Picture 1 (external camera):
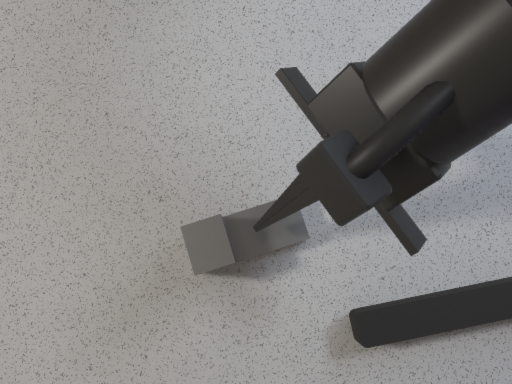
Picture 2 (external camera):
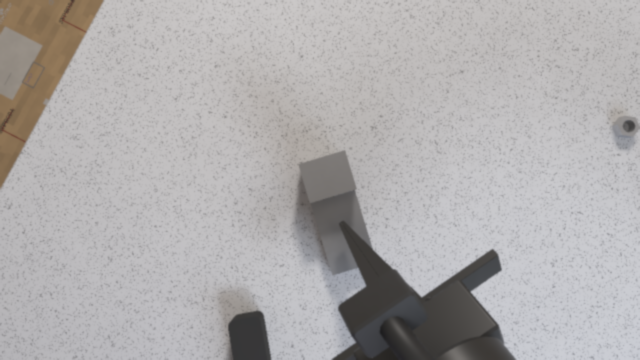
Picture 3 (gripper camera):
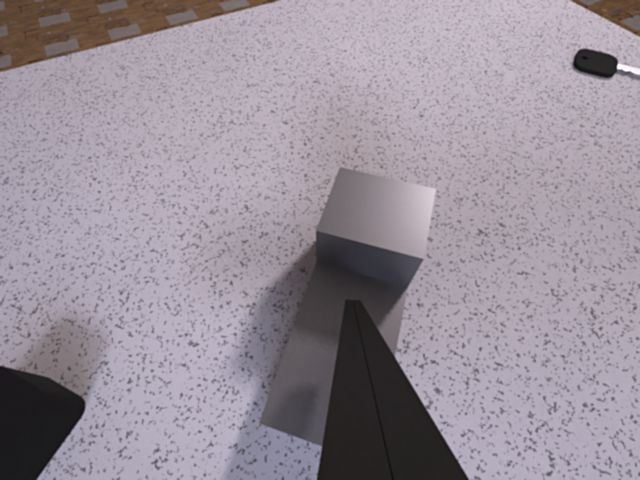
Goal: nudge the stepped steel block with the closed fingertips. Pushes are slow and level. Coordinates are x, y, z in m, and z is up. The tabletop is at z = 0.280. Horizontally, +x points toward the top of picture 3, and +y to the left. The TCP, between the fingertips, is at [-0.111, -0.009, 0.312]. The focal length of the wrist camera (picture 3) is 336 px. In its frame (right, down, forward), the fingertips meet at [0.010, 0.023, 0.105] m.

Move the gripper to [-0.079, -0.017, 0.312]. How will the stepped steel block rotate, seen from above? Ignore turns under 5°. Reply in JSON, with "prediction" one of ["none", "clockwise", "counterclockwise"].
{"prediction": "none"}

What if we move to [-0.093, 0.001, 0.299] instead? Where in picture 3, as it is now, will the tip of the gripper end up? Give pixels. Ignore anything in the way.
[317, 277]

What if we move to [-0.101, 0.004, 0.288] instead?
[310, 308]

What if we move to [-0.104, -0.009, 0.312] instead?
[350, 291]
